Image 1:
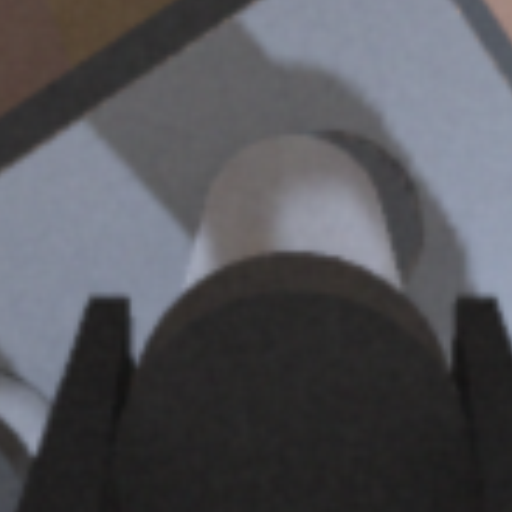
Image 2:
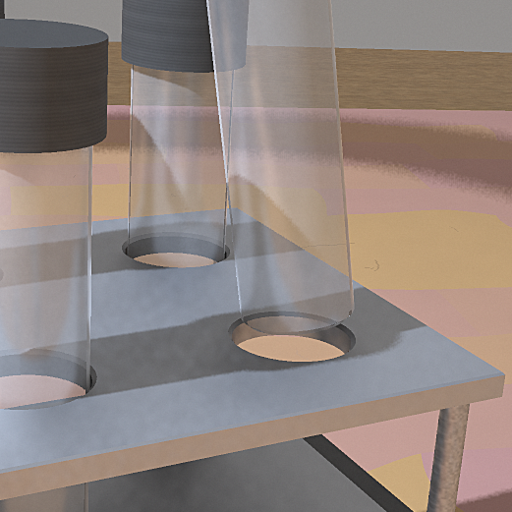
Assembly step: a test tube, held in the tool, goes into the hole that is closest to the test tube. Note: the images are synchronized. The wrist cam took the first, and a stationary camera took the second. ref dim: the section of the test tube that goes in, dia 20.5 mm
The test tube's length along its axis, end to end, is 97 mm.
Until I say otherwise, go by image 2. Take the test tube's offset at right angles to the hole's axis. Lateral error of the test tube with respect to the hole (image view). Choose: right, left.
Right

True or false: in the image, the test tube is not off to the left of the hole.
True

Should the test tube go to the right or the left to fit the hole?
It should go to the left.

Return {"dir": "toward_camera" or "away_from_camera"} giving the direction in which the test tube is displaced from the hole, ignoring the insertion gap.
{"dir": "away_from_camera"}

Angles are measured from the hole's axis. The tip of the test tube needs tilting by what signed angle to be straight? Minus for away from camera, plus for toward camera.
-2°

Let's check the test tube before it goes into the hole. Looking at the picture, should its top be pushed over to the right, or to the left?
Right

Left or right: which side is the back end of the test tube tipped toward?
Left

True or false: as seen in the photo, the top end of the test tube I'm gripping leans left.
True
